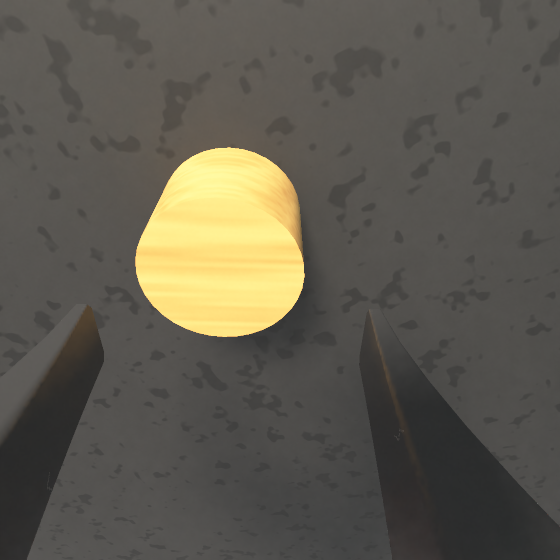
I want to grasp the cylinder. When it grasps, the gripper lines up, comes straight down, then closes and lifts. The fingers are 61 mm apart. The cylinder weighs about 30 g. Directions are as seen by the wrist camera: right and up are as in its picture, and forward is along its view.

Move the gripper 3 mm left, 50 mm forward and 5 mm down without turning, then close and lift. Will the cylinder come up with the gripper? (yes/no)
no
